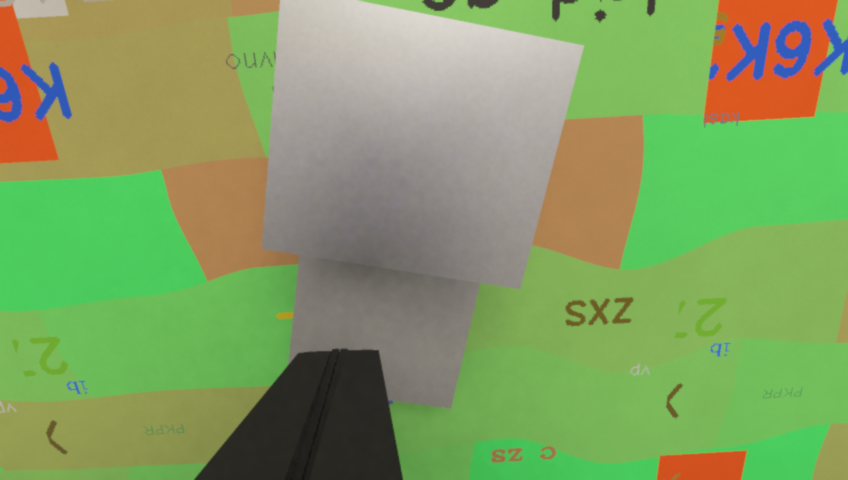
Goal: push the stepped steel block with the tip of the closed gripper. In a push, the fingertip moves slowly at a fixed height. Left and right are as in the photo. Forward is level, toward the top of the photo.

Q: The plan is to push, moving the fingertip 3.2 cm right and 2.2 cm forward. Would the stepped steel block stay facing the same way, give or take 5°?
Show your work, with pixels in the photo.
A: The push goes from (341, 361) to (506, 260).
In the photo, it goes mostly right.
The center of mass is at (405, 185). Projected to the push's height, it's at (403, 208).
The push's line passes below the center of mass.
Pushing right, below the center of mass, turns it counterclockwise.
Answer: No
